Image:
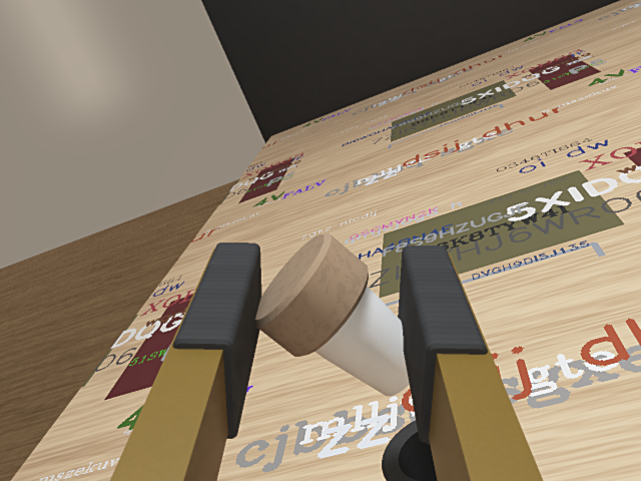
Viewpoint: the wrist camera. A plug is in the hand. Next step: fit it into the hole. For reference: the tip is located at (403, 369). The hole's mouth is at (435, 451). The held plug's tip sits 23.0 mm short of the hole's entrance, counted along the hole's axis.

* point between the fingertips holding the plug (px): (330, 284)
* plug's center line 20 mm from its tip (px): (331, 310)
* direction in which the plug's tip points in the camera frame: [0.75, 0.63, 0.21]
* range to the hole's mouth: 14.8 cm
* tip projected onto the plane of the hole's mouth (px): (438, 452)
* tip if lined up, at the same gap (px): (400, 368)

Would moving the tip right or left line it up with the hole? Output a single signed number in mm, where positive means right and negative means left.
-0.5

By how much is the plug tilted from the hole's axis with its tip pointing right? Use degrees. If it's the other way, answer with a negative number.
26

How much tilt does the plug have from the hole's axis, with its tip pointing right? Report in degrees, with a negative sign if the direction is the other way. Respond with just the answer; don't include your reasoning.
26

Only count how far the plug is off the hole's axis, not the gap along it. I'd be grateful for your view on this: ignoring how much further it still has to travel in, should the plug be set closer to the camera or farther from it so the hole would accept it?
farther

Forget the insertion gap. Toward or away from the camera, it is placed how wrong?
Too much toward the camera

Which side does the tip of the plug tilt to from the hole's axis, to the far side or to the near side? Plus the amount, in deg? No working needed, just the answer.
5° to the near side

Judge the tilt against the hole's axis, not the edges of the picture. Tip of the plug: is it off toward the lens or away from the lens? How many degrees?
Toward the lens, 5°
